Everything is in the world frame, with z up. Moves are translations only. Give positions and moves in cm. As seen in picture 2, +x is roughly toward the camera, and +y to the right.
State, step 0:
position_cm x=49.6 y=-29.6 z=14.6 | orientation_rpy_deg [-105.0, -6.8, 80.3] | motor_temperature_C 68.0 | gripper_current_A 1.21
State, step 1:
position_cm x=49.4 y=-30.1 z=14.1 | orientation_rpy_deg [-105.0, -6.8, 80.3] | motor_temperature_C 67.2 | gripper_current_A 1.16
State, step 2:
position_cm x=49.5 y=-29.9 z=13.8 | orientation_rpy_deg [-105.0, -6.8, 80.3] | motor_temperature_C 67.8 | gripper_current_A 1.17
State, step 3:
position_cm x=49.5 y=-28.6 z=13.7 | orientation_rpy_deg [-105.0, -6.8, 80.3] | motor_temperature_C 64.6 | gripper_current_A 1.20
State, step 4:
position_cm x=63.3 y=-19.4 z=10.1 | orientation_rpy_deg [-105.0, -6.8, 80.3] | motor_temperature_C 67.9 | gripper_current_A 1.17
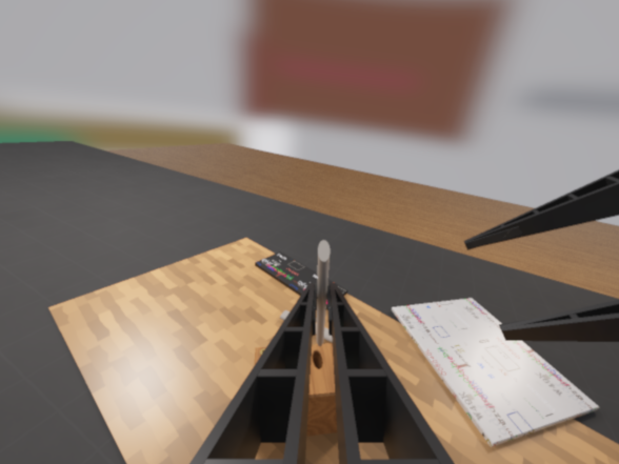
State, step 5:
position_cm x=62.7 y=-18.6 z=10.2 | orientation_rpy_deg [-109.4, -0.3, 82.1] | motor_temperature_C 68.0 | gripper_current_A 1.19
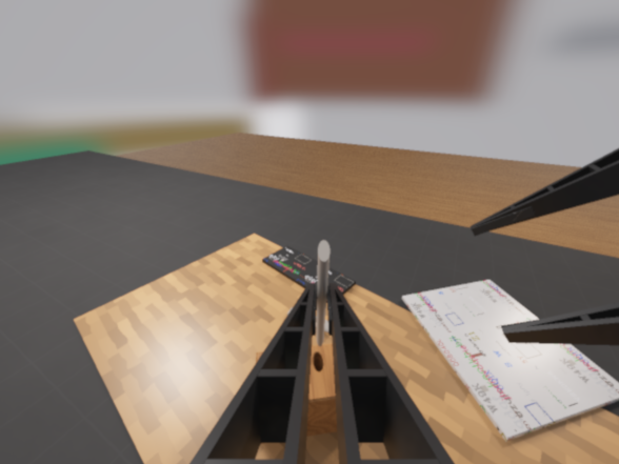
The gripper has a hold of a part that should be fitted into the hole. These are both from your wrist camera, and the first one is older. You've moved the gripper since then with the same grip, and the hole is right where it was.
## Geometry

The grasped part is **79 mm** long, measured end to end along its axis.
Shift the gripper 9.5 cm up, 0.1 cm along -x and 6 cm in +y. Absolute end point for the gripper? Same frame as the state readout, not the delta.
x=62.6 y=-12.6 z=19.7
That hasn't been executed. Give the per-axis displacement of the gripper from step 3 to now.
x=13.2 y=10.0 z=-3.5
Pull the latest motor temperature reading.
68.0 C
